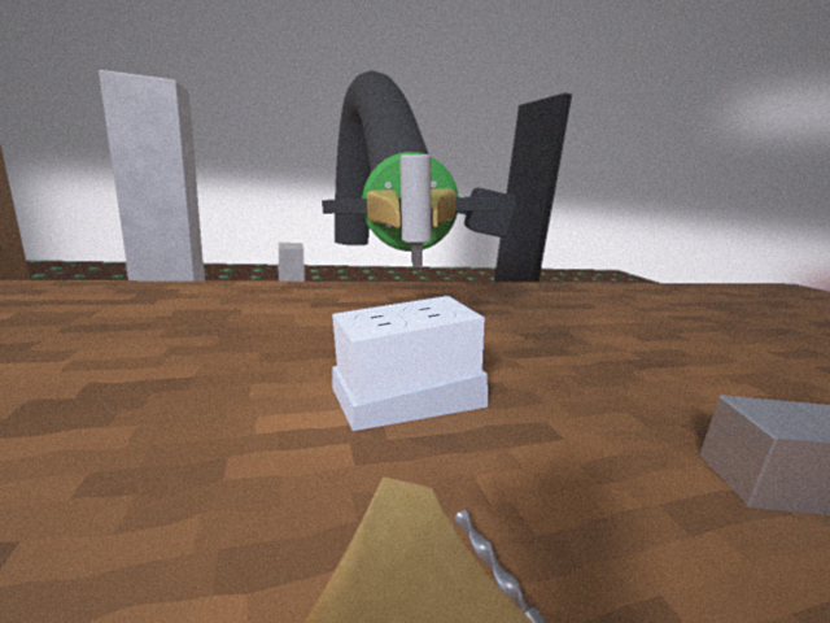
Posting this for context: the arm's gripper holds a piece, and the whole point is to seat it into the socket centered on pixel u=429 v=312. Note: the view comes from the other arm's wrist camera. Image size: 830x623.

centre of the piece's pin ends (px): (416, 264)
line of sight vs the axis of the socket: 70 degrees
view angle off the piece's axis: 76 degrees
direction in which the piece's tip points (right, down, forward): [0.02, 0.94, 0.35]
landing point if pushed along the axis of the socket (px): (417, 303)
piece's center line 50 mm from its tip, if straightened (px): (415, 178)
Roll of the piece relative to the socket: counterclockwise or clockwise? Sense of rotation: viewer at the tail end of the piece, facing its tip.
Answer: clockwise
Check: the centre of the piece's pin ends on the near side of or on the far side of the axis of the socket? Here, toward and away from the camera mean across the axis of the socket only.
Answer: far side
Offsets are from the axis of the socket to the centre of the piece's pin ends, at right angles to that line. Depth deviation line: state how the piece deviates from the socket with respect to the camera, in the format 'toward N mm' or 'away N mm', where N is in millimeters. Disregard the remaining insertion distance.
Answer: away 15.3 mm
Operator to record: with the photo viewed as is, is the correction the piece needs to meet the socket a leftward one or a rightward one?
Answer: Rightward
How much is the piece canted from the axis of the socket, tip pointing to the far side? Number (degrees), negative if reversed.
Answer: 0
